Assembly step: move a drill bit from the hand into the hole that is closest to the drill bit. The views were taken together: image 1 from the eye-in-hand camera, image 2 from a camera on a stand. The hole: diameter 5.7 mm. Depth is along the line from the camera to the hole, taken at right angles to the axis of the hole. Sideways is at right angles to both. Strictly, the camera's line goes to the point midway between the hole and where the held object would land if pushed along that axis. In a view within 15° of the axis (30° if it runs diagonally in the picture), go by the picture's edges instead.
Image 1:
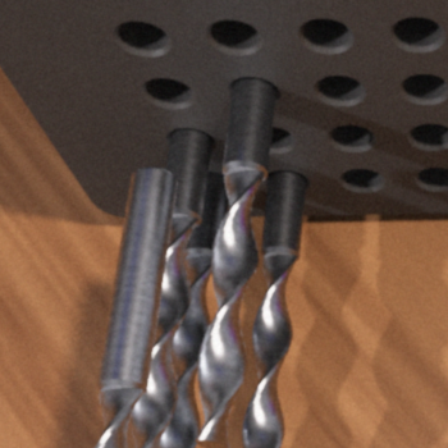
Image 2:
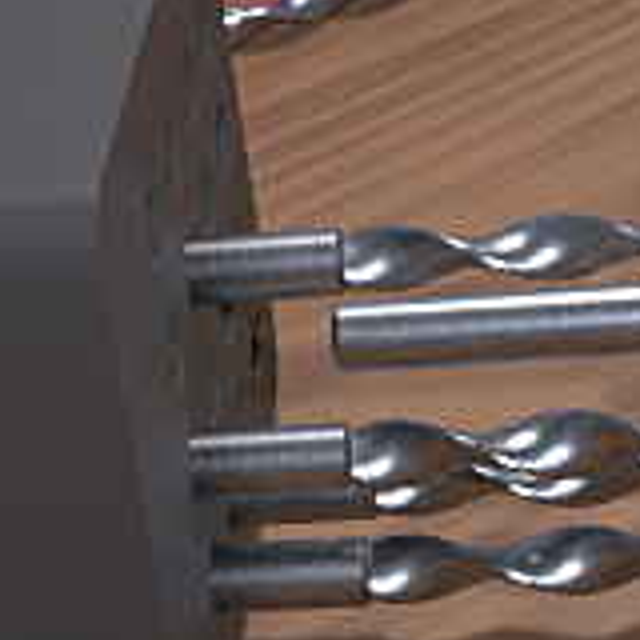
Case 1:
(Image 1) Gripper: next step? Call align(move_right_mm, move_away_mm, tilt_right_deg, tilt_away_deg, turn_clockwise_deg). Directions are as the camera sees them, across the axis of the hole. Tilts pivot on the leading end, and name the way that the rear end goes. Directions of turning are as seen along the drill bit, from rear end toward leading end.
align(0.0, 0.0, 0, 0, 0)
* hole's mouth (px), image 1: (168, 94)
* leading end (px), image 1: (155, 176)
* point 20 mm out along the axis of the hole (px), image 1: (147, 229)
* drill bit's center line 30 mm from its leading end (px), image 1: (119, 405)
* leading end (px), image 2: (335, 338)
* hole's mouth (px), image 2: (176, 348)
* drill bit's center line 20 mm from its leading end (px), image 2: (595, 321)
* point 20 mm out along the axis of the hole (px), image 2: (432, 332)
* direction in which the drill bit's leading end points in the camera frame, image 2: [-0.99, 0.09, 0.13]
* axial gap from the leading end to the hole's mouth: 12.5 mm
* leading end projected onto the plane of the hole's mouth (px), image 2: (176, 348)
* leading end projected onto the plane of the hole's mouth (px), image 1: (168, 93)
